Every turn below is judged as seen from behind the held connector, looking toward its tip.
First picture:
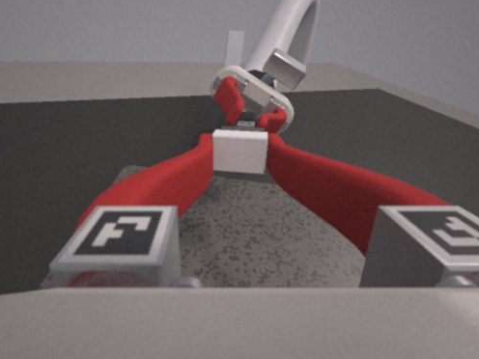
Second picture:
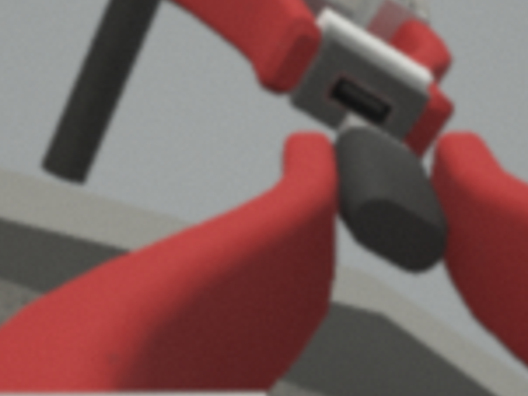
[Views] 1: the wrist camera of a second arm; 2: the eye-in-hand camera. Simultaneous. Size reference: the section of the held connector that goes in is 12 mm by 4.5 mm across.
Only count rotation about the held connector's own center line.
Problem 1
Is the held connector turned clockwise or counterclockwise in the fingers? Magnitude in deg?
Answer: 31 deg clockwise
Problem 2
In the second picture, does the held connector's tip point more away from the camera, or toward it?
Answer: Away
